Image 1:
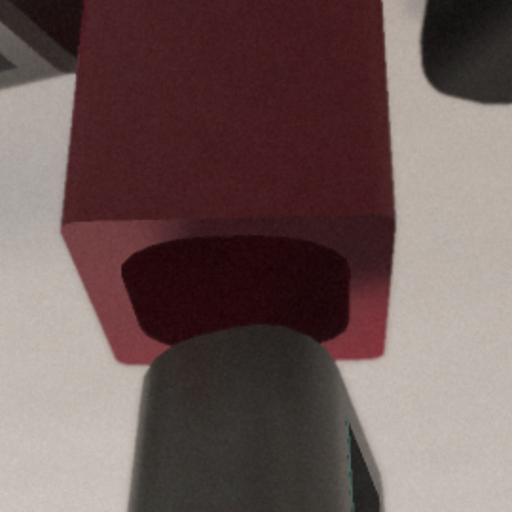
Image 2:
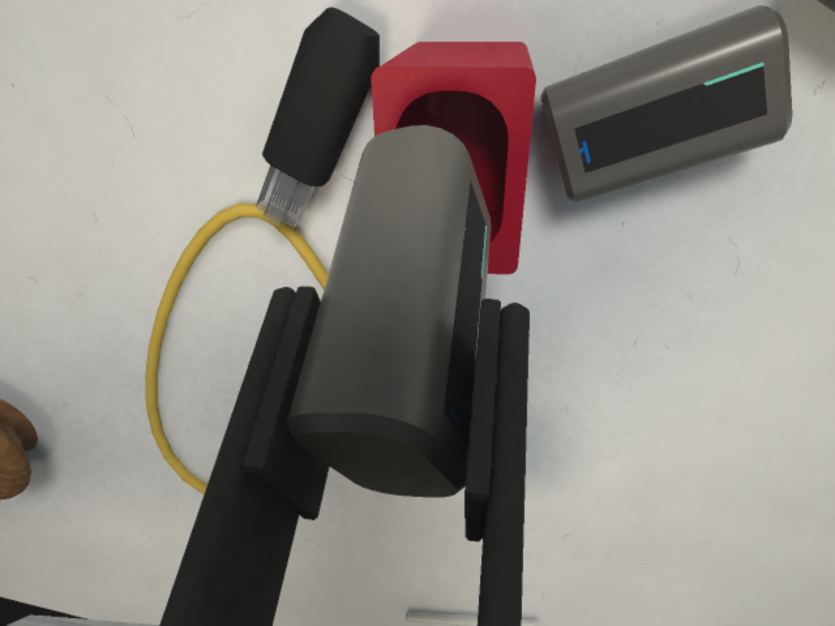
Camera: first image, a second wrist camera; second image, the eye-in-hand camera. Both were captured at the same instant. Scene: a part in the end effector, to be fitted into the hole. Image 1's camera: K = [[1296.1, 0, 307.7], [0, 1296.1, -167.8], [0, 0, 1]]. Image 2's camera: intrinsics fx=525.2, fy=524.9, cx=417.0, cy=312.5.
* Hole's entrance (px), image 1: [240, 299]
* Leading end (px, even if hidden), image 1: [265, 428]
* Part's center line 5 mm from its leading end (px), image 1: [264, 479]
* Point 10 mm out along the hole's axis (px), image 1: [238, 414]
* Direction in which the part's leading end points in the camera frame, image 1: [-0.02, -0.43, 0.90]
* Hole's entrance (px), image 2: [450, 179]
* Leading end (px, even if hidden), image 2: [430, 189]
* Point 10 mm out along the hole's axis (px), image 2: [444, 198]
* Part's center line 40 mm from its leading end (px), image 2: [391, 417]
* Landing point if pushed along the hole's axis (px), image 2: [437, 170]
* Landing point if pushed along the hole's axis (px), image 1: [265, 305]
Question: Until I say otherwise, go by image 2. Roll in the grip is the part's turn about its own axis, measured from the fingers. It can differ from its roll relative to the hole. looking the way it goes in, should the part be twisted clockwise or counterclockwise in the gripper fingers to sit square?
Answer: clockwise
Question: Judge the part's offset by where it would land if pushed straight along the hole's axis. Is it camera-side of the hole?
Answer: Yes.
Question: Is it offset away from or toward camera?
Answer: Toward
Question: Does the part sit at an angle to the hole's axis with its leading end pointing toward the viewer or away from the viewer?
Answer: Toward
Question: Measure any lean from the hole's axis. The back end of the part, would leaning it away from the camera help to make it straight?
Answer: No
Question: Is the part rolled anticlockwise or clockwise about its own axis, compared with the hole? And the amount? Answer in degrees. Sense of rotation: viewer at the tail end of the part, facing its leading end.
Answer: Anticlockwise, 15 degrees
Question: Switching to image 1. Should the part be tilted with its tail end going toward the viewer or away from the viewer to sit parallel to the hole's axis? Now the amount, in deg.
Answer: Away, 26 degrees
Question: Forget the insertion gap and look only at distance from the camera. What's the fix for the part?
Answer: Move it toward the camera.
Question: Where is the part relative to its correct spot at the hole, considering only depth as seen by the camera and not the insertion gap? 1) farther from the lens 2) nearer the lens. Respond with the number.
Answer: 1
